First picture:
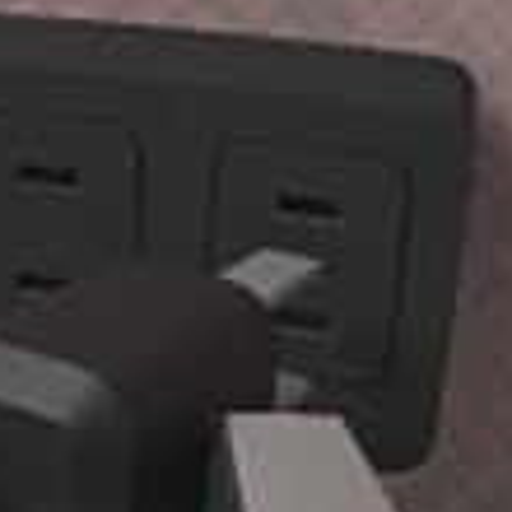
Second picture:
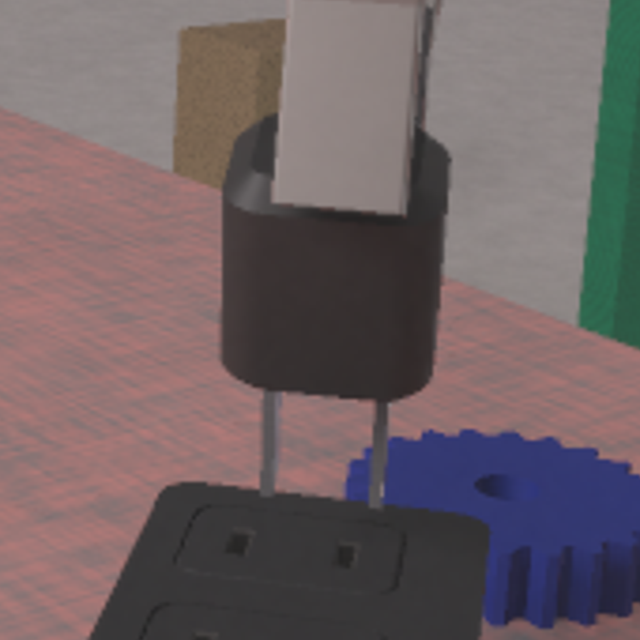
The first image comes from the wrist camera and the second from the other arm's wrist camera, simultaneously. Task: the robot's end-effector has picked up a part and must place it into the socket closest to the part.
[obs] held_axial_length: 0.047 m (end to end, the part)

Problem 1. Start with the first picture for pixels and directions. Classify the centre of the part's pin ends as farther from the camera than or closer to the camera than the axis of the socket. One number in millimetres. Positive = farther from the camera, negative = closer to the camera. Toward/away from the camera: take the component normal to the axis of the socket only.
3.1

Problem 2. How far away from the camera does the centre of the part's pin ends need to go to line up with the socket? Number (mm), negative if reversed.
-3.1

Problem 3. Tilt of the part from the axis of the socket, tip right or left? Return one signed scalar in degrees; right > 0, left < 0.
18

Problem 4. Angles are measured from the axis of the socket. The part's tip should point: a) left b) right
a
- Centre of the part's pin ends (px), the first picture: (289, 321)
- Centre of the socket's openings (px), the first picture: (304, 266)
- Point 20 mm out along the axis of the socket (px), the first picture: (275, 335)
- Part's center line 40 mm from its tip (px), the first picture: (59, 473)
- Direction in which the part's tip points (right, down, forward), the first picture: [0.59, -0.30, 0.75]
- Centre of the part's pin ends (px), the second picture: (323, 487)
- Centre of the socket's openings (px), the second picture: (292, 547)
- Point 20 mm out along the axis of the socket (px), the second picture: (303, 389)
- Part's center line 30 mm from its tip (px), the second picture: (332, 279)
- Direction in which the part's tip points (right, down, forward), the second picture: [0.01, 0.85, 0.53]
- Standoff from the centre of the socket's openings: 8.1 mm
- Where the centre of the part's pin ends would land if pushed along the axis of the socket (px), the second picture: (318, 551)
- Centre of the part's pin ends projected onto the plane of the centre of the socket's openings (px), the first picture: (300, 294)
